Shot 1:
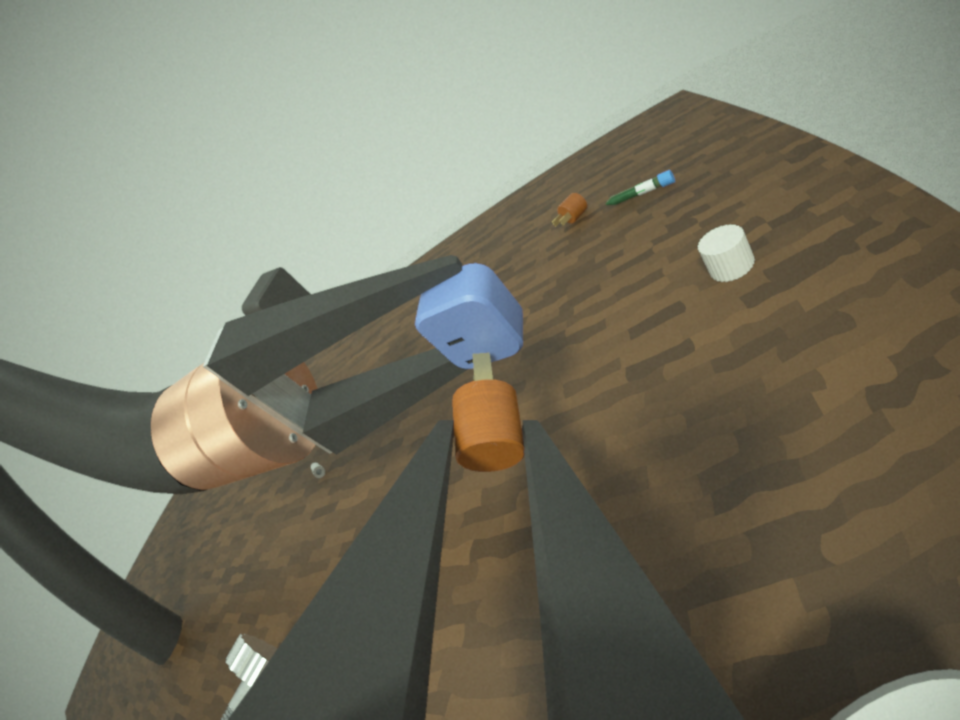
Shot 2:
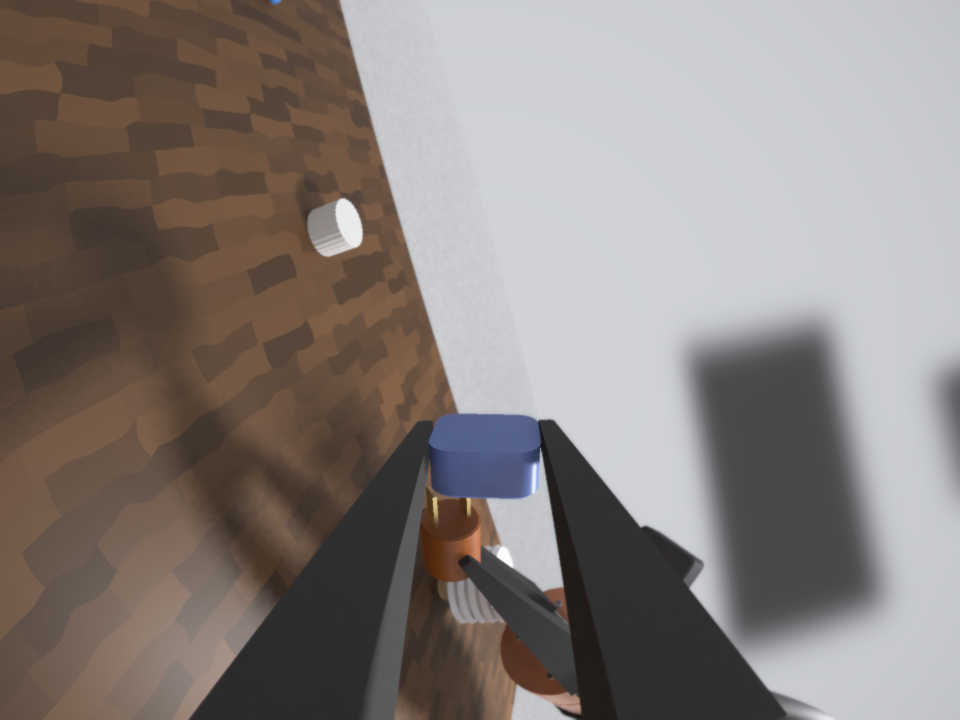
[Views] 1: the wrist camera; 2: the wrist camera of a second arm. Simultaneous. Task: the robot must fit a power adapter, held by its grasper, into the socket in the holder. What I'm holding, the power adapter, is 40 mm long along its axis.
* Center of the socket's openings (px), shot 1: (465, 351)
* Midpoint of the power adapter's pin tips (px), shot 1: (481, 364)
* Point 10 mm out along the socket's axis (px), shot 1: (463, 372)
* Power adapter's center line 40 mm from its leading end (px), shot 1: (490, 457)
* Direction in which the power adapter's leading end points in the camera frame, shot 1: [-0.08, -0.75, 0.65]
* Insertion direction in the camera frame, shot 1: [0.05, -0.79, 0.61]
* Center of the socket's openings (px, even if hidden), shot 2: (468, 484)
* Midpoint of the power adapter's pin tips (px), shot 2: (447, 486)
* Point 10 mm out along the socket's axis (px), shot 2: (468, 508)
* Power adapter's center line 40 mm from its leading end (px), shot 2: (452, 561)
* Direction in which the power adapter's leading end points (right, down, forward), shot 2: [0.00, -0.92, -0.40]
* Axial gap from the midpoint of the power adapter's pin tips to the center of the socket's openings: 2.5 mm
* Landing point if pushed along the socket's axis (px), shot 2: (447, 479)
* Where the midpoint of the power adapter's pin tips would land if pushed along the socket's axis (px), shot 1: (481, 359)
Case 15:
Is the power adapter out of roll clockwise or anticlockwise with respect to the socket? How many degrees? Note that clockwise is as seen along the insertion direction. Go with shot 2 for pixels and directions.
Clockwise, 32°
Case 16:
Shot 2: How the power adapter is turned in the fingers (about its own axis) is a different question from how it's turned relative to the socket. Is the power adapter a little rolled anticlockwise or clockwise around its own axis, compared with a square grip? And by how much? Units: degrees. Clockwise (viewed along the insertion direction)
0°
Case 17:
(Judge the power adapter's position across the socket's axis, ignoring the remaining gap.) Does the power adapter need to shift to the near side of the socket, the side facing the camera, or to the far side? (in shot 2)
near
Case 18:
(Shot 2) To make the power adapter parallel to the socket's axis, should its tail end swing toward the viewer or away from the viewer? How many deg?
Toward, 8°
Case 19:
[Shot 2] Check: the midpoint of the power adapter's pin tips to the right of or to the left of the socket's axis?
Left
